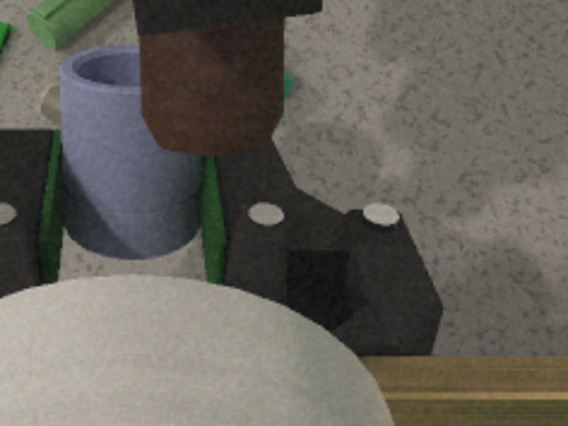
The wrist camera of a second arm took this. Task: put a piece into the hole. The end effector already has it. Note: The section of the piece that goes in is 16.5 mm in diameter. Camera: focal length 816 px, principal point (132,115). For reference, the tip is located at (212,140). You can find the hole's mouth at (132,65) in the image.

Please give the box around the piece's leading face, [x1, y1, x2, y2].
[156, 128, 268, 154]

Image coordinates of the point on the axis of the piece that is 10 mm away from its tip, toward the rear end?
(211,56)

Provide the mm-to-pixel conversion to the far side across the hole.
2.1

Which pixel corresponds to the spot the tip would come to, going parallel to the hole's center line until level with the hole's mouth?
(211,151)

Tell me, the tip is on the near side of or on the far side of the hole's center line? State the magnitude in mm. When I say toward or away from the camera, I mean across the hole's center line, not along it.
30.9 mm to the near side

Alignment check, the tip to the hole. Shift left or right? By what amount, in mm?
10.8 mm left

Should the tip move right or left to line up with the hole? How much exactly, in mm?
10.8 mm left

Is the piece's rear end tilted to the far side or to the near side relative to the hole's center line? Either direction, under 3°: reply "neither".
far side
